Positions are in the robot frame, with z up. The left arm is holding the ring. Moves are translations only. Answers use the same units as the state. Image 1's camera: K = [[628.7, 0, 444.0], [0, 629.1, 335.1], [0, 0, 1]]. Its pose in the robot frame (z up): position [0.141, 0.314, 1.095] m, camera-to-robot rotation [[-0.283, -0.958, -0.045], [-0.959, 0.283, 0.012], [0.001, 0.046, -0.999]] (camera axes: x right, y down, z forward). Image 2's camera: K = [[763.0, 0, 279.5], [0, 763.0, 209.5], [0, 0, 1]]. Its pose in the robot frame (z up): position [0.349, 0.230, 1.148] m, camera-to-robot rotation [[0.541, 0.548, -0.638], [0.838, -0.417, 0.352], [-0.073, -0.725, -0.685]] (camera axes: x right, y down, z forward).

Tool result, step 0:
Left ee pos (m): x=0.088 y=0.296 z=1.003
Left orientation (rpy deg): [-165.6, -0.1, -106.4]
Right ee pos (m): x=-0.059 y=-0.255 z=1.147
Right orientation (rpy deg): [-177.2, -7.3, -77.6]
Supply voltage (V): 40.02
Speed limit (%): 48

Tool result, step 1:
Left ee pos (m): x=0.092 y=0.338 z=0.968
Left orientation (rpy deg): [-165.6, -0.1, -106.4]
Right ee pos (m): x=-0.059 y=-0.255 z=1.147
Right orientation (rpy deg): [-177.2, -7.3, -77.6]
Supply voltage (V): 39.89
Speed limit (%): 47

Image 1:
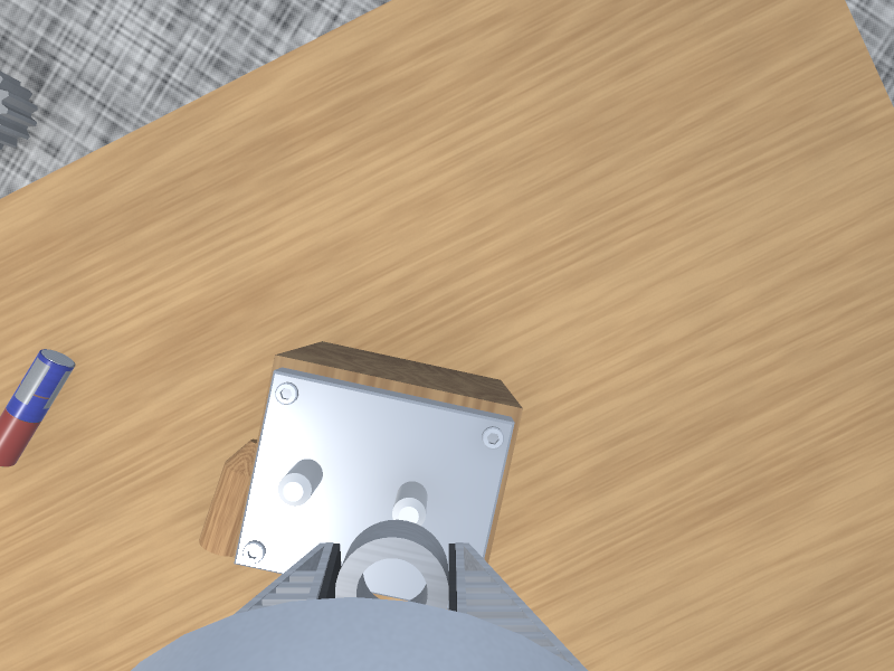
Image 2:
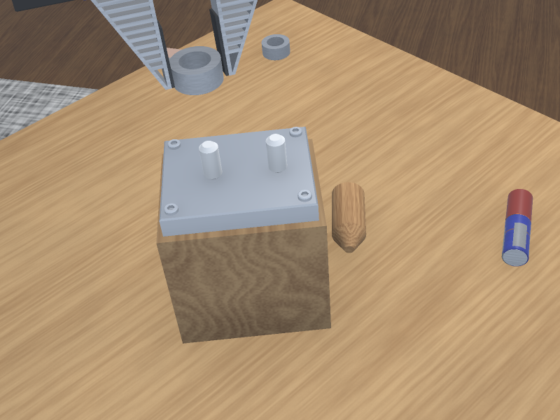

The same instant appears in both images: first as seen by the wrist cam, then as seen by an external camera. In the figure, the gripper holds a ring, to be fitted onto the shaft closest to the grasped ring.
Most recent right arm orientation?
[-177.2, -7.3, -77.6]

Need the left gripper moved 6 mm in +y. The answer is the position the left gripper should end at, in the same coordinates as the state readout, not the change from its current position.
x=0.092 y=0.344 z=0.968

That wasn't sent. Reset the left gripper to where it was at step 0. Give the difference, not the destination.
x=-0.004 y=-0.042 z=0.035
